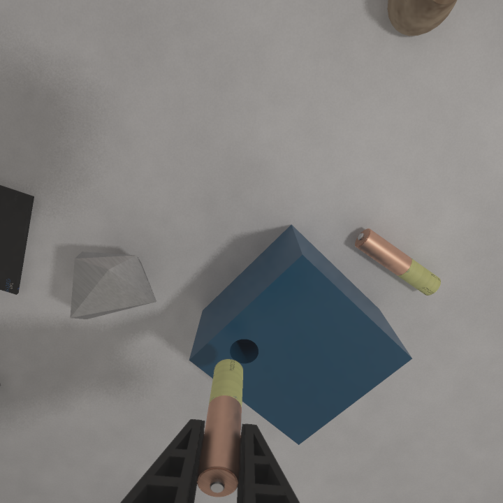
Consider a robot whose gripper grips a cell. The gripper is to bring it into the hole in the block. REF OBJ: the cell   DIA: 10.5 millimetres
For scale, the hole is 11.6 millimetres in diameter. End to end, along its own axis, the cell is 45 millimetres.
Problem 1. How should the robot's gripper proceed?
Move the cell 5.4 mm to the right and 1.8 mm away from the viewer. Then push it straight in.
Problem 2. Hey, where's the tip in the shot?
(228, 370)
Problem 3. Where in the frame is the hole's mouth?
(244, 351)
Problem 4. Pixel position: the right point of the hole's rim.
(258, 352)
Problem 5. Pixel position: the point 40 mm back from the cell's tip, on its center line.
(219, 469)
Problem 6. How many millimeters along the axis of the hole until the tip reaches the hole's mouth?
15.0 mm
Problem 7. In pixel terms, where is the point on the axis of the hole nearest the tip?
(243, 375)
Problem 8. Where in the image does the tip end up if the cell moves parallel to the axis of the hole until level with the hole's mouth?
(231, 346)
